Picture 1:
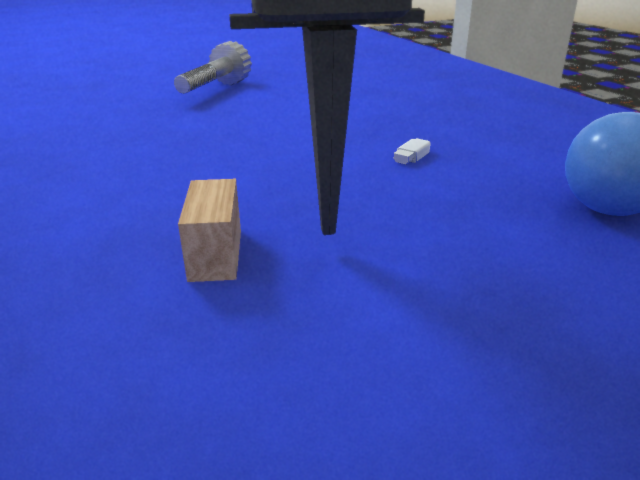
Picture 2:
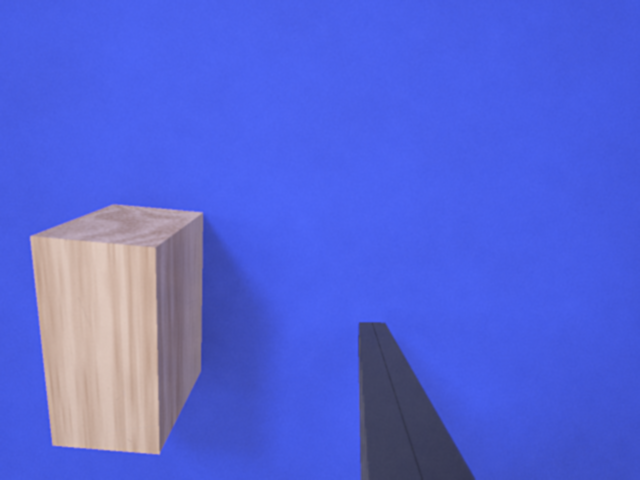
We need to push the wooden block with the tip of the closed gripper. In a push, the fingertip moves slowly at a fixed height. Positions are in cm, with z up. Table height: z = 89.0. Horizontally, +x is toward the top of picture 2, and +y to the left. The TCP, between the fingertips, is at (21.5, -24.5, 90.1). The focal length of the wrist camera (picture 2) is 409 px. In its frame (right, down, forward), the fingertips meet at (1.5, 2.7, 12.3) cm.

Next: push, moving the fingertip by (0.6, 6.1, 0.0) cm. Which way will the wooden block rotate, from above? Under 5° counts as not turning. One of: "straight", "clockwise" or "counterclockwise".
straight

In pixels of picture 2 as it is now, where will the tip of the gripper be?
(166, 310)

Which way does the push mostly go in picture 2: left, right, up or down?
left

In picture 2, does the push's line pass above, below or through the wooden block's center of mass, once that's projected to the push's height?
Through it
